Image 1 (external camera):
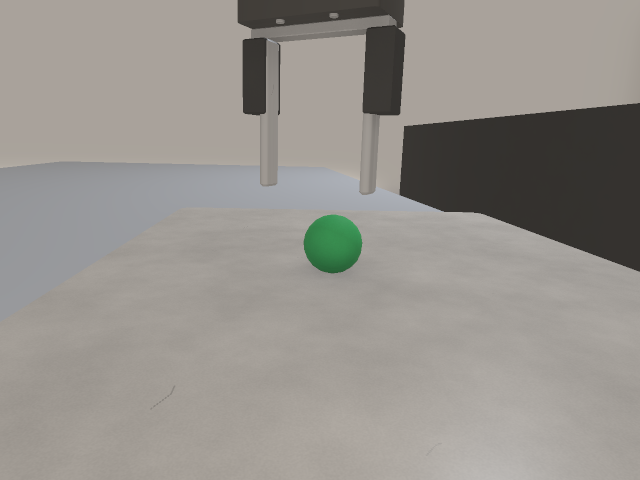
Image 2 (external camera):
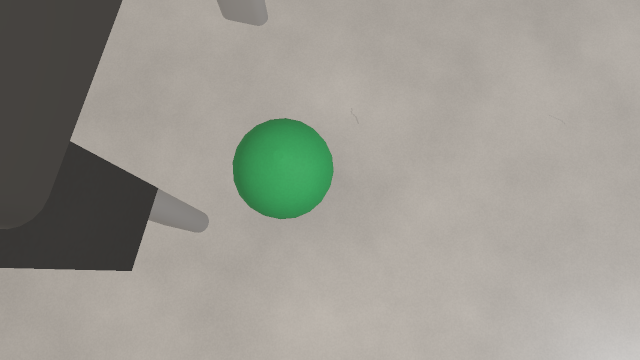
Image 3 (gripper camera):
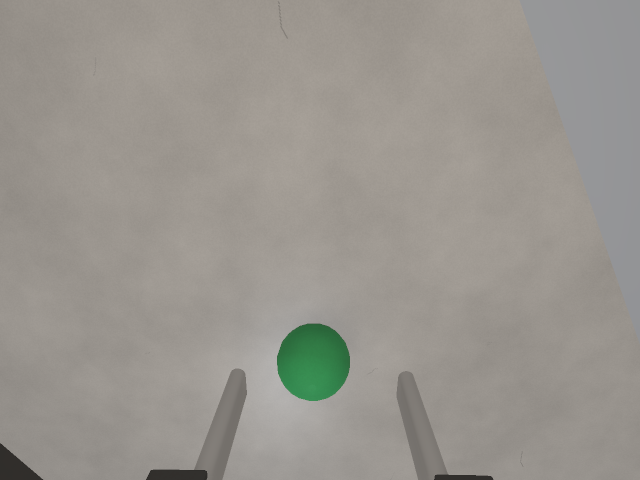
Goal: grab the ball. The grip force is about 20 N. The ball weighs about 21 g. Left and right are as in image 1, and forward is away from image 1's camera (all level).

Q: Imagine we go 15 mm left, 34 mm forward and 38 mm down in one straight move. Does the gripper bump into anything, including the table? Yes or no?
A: Yes
